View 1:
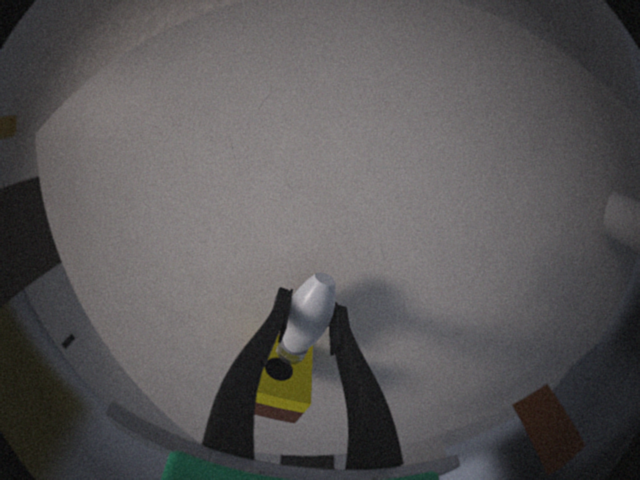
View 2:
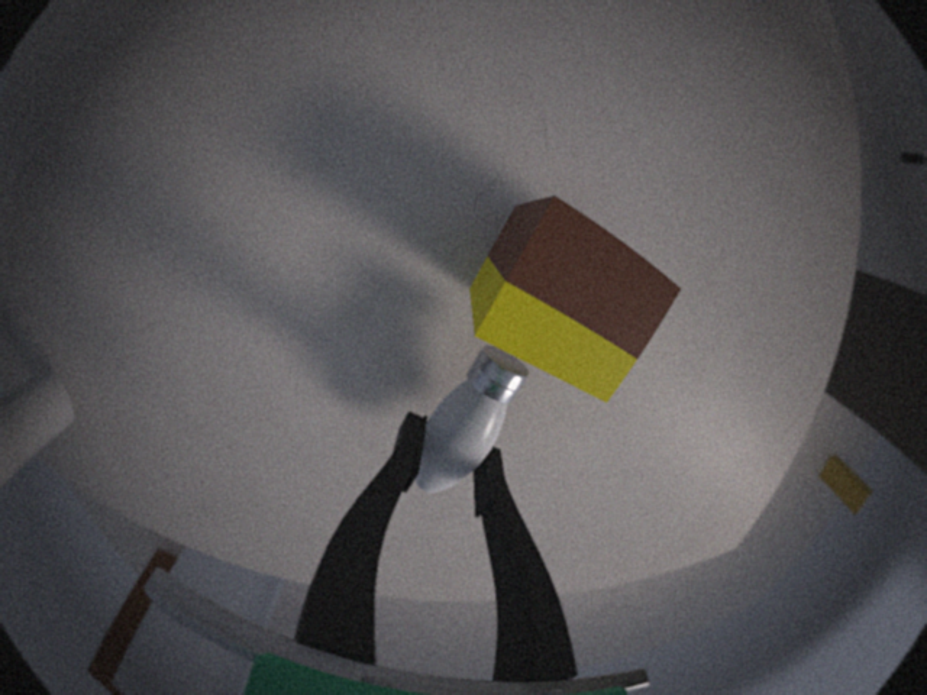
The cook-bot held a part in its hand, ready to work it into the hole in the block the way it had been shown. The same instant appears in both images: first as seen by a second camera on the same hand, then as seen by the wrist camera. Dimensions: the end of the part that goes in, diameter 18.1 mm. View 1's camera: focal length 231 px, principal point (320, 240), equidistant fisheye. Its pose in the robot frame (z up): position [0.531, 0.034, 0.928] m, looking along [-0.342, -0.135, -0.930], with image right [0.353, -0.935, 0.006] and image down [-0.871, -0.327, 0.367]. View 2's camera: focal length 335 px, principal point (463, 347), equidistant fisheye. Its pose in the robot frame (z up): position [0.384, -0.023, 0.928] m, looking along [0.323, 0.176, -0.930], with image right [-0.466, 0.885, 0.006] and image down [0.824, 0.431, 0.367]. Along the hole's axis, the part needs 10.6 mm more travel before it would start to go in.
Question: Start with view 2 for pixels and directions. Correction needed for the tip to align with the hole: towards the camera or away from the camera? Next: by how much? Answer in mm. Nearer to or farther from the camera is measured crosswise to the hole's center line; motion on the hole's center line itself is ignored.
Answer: Towards, 4.8 mm

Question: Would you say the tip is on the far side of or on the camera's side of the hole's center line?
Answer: Far side

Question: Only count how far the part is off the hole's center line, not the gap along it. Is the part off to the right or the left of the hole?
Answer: It's off to the left.

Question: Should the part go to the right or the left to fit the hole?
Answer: It should go to the right.

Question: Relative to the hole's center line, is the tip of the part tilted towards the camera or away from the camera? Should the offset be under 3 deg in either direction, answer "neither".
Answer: neither
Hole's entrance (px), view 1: (279, 368)
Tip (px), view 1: (290, 353)
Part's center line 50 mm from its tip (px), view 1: (317, 295)
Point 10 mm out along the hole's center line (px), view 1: (283, 360)
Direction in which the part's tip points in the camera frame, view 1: [-0.35, 0.87, 0.34]
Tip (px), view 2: (506, 360)
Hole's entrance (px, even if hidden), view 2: (537, 345)
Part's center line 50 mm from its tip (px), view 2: (439, 465)
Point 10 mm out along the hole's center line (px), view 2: (520, 371)
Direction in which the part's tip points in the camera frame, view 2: [0.47, -0.82, -0.32]
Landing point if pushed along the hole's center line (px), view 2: (523, 332)
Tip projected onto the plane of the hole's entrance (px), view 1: (285, 362)
